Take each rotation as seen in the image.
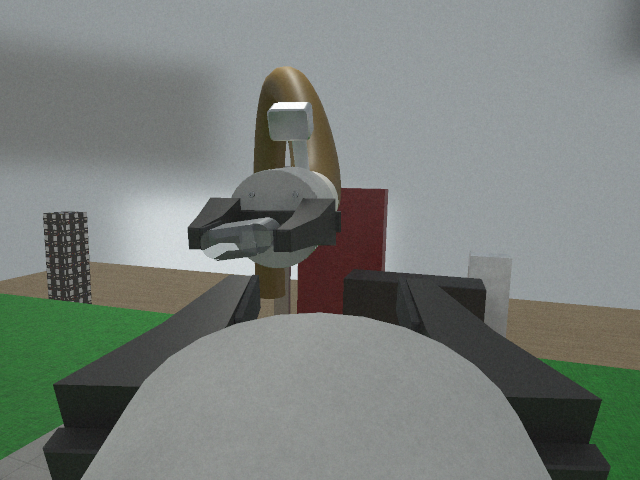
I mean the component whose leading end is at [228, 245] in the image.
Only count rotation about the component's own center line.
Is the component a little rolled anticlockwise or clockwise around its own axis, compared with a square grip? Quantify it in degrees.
9° anticlockwise
